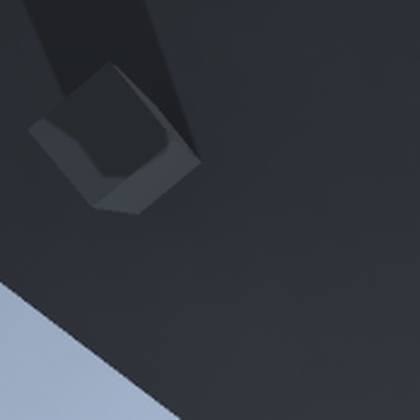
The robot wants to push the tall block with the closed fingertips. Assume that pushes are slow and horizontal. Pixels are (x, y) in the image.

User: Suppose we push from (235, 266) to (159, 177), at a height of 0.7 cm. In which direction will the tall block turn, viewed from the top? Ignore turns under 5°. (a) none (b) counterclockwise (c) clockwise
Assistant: a
